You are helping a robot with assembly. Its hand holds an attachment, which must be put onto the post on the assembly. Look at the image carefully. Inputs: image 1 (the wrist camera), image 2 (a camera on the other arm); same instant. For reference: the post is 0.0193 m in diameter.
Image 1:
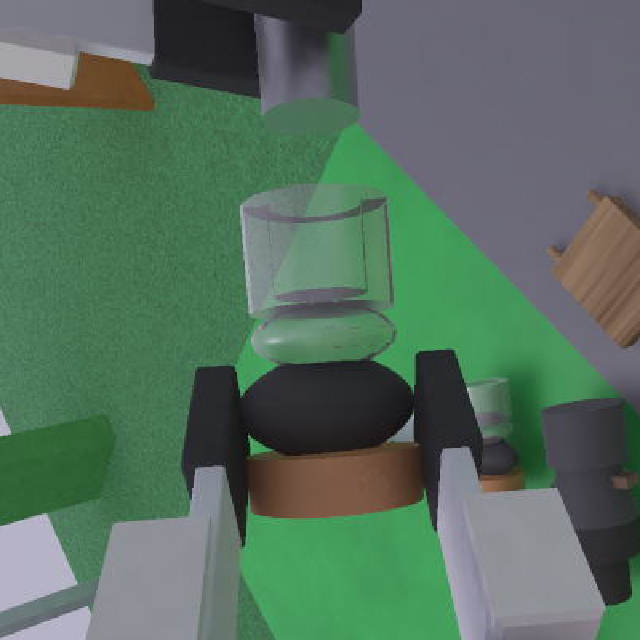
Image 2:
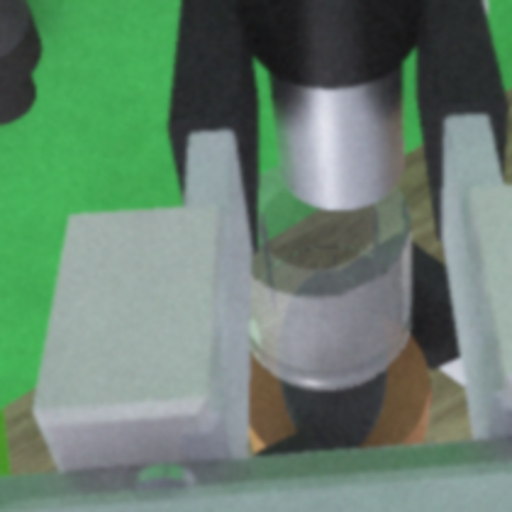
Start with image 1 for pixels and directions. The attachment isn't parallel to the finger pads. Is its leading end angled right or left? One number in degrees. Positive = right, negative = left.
0
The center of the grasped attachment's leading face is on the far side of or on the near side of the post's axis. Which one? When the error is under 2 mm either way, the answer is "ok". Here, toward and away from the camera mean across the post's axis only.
far side
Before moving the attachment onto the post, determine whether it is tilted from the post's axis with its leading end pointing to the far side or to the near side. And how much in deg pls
0°
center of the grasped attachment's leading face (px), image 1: [314, 204]
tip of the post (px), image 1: [311, 118]
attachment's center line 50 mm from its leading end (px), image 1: [332, 445]
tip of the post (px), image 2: [342, 162]
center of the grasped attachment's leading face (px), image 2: [319, 222]
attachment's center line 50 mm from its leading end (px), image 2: [335, 380]
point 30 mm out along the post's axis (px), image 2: [349, 279]
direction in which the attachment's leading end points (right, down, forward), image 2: [-0.02, -0.67, -0.74]
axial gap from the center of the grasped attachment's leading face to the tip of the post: 15.3 mm
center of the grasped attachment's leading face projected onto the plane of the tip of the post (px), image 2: [313, 159]
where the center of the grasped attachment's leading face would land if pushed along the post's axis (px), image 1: [308, 127]
